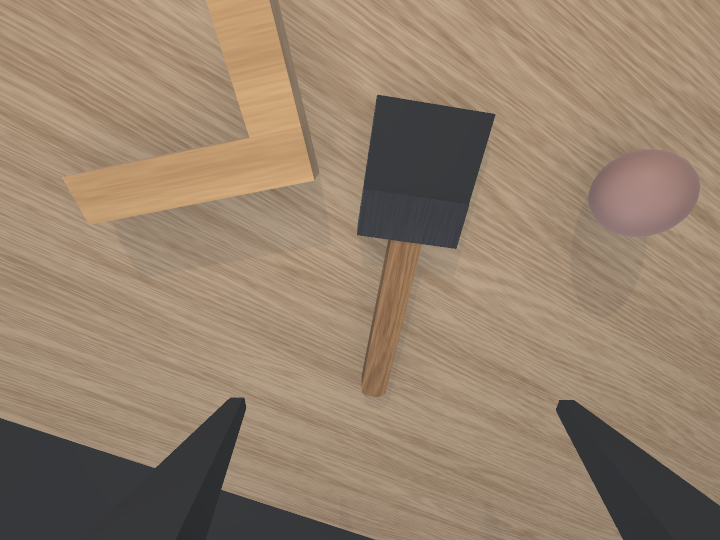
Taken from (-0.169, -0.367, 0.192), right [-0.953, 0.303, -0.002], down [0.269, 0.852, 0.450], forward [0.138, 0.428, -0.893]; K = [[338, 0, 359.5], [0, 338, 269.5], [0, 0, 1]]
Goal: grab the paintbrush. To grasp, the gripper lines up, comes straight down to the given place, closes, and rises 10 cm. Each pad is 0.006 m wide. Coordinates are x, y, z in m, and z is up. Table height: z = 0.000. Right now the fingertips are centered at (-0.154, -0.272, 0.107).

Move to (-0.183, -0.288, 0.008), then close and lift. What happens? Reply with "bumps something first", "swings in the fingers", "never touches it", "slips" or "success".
success

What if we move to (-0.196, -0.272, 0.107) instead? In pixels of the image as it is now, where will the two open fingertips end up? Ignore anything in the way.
(358, 375) and (686, 377)

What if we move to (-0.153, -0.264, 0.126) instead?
(236, 469) and (588, 471)
